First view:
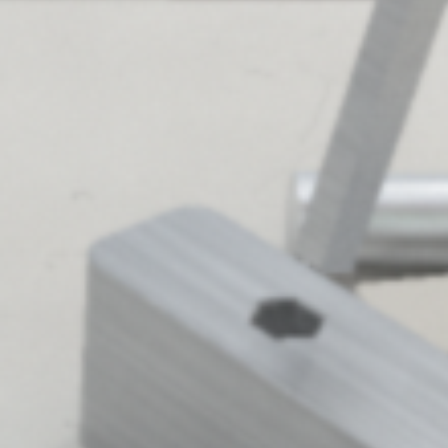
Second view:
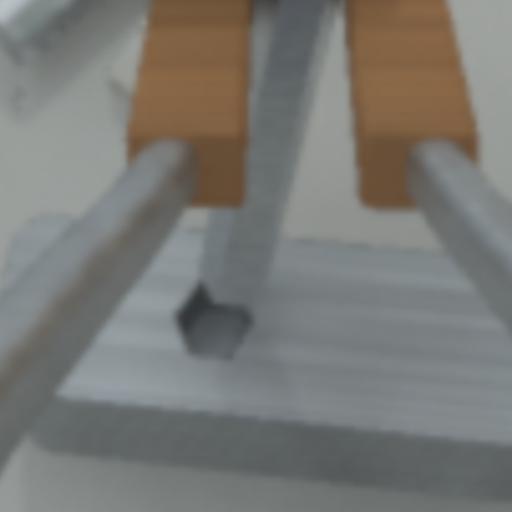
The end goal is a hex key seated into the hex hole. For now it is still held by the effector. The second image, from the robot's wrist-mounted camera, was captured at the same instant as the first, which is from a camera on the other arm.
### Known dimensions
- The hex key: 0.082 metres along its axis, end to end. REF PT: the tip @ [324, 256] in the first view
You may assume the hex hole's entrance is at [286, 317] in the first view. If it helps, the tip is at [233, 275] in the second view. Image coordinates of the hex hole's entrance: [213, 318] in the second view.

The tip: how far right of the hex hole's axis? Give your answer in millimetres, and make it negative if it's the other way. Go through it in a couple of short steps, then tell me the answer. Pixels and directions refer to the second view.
Tip at [233, 275], hex hole at [213, 318]
Gap along the axis ≈ 9.2 mm
Pushed straight in, it lands at [237, 299]
Its miss has a component of 26.8 px right
Scale that way ≈ 8.0 px/mm
Offset = 26.8 / 8.0 = 3.4 mm
So: 3.4

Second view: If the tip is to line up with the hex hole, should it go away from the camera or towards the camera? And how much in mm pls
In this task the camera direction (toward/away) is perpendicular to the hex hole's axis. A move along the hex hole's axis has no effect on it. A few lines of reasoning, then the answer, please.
The second view: tip at [233, 275], hex hole at [213, 318]
The first view: tip at [324, 256], hex hole at [286, 317]
Let g be the gap along the axis, d the offset away from the second view's camera, and s the offset to the right in the second view
s ≈ 3.4 mm
In the second view it looks 3.9 mm out along the axis: 0.29 g + 0.96 d - 0.03 s = 3.9
In the first view it looks 7.8 mm out along the axis: 0.84 g + 0.49 d - 0.21 s = 7.8
Solving: g = 9.4 mm, d = 1.3 mm
So: 1.3 mm towards

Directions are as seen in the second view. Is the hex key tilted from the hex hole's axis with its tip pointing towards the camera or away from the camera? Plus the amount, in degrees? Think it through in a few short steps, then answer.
Tip at [233, 275]
50 mm back along its center line: [280, 62]
If it were straight, that would be at [202, 105]
The difference has a component of 26.6 px away from the camera
At about 9.74 px/mm, that's 26.6 / 9.74 = 2.7 mm
Its top leans asin(2.7 / 50) = 3° that way, so its tip points towards the camera
So: 3° towards
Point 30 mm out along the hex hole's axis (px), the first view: [312, 95]
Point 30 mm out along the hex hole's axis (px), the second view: [195, 234]
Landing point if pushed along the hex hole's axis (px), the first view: [316, 321]

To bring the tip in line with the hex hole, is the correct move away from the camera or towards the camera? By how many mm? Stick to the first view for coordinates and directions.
0.0 mm

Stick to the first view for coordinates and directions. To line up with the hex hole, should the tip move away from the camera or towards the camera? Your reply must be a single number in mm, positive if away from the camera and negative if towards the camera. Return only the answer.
0.0

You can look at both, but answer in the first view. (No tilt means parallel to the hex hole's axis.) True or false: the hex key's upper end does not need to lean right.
true

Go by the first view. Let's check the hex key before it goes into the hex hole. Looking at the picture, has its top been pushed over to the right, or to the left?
Right
